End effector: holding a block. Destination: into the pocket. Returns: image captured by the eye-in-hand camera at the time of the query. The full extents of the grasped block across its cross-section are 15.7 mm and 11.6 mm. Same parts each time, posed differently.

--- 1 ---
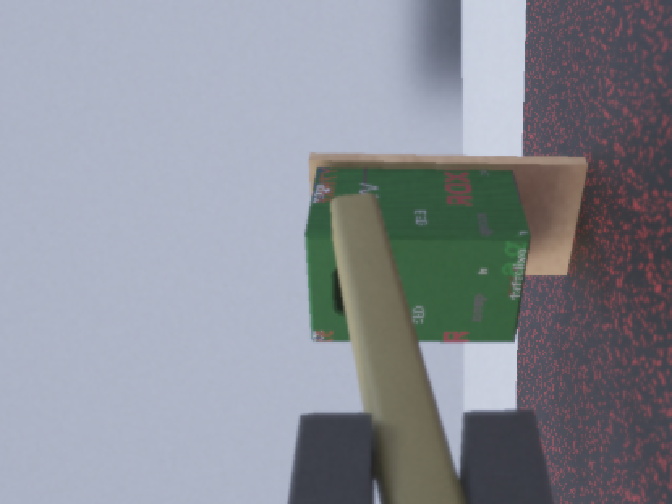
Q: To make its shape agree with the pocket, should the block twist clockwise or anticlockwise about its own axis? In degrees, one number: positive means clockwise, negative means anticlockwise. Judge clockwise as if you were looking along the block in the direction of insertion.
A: +1
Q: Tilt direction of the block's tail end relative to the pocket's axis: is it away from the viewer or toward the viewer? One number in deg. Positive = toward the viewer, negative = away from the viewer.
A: +2
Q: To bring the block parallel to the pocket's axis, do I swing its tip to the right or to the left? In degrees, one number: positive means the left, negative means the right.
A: -10
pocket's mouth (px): (358, 291)
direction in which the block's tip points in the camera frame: [-0.20, -0.50, 0.84]

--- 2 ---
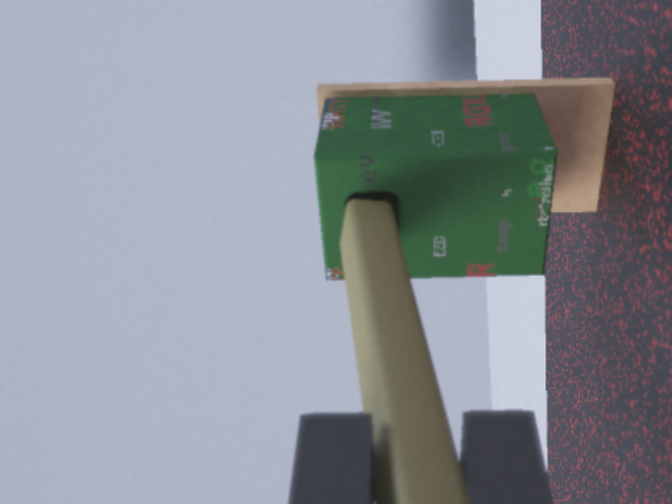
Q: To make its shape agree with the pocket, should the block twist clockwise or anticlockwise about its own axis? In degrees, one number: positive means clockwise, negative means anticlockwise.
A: -12
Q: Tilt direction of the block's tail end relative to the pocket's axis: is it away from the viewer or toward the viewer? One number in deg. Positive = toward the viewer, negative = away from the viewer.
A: +3
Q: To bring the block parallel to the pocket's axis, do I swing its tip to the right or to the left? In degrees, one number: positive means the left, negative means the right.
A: -8
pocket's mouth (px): (374, 221)
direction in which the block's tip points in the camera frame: [-0.17, -0.48, 0.86]

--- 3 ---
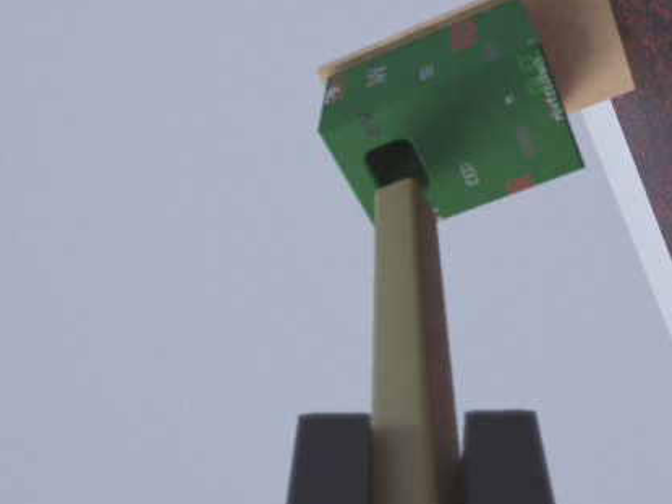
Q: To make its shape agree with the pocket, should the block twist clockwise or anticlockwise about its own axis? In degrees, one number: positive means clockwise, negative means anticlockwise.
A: 0
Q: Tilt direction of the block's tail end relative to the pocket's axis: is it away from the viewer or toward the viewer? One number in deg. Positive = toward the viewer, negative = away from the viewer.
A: -2
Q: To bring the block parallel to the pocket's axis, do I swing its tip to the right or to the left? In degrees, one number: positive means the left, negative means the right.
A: -1
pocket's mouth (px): (398, 171)
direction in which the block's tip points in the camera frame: [-0.03, -0.55, 0.83]

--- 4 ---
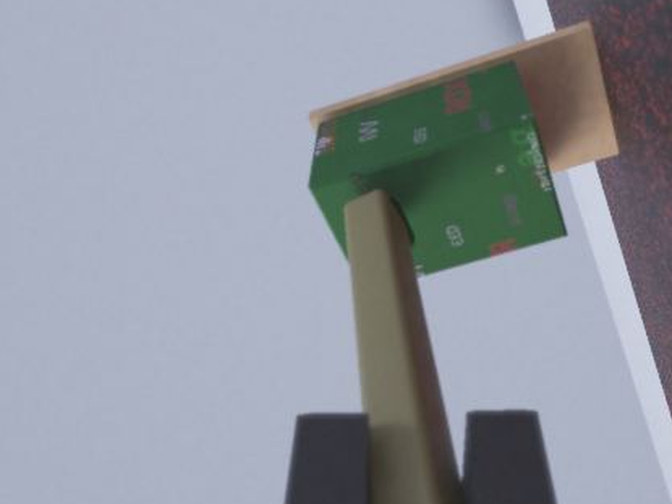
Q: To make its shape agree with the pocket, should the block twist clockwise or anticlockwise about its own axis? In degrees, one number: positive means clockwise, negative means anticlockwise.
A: +6
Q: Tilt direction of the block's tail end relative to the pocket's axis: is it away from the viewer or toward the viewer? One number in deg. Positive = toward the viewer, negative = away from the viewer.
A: +2
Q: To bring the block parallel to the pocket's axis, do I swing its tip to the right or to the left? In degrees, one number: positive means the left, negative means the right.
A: -6
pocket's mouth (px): (385, 229)
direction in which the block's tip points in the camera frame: [-0.13, -0.51, 0.85]

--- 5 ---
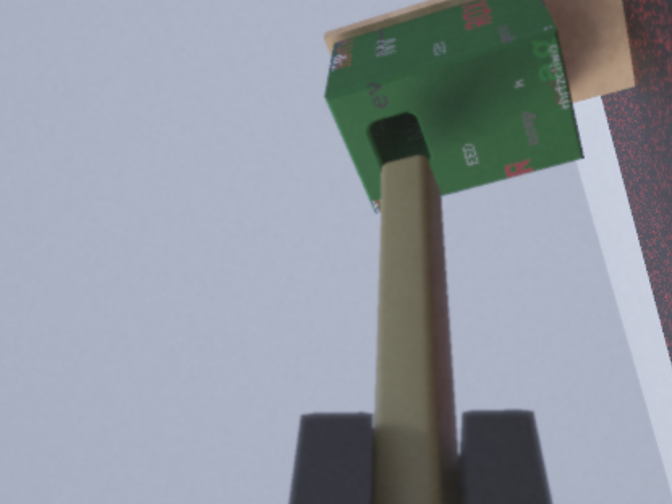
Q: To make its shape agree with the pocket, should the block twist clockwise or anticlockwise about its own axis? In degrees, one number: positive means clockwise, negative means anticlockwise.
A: 0
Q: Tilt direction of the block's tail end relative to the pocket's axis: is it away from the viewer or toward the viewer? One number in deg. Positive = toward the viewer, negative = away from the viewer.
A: -7
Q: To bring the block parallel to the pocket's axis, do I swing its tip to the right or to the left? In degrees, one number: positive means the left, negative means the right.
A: 0
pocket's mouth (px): (400, 144)
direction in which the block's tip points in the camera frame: [-0.01, -0.65, 0.76]

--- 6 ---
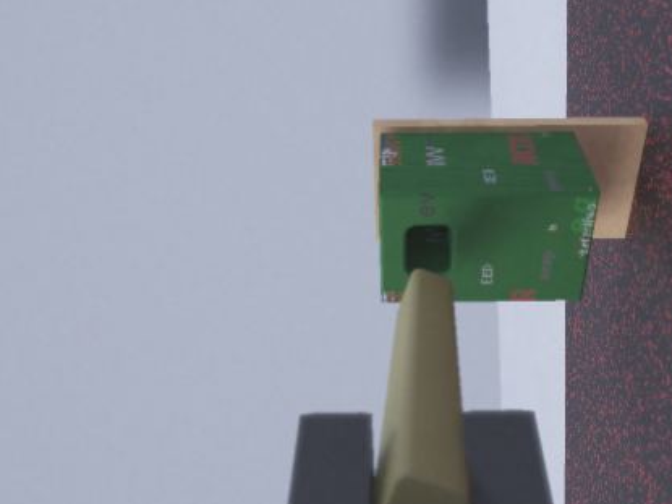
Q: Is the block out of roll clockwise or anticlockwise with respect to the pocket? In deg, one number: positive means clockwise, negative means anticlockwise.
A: +20
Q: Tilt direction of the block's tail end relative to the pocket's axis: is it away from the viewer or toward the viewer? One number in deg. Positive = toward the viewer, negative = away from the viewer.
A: +22
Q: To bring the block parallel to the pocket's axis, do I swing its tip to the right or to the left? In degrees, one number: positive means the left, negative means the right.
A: +2
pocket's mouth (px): (429, 251)
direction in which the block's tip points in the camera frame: [0.03, -0.18, 0.98]

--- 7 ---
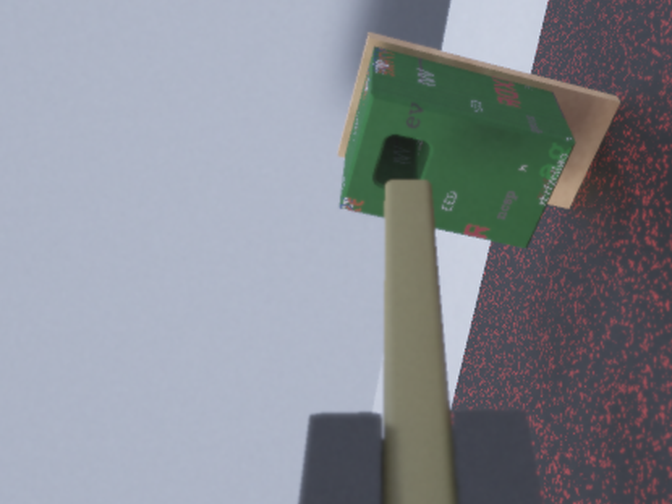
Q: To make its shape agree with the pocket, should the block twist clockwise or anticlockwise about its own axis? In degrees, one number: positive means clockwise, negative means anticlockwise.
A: +15
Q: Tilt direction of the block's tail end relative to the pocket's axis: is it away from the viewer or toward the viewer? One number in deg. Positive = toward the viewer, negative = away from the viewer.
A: -2
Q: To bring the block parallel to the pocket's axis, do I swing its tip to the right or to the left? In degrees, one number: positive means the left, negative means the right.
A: 0
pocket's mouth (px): (402, 164)
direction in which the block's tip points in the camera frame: [-0.03, -0.56, 0.83]

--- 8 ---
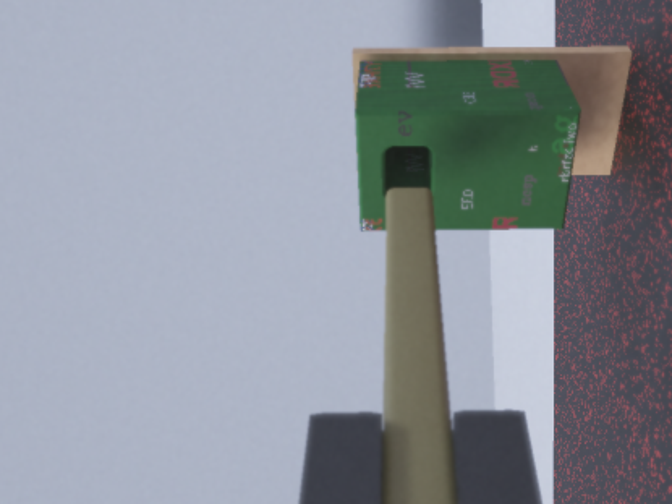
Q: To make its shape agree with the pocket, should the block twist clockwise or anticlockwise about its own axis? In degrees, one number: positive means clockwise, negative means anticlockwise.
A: 0
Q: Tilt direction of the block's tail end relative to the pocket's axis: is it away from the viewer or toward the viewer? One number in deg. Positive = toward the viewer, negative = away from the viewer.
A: 0
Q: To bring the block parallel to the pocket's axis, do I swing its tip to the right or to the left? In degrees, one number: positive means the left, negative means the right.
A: 0
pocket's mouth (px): (408, 174)
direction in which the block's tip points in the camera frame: [-0.02, -0.53, 0.85]
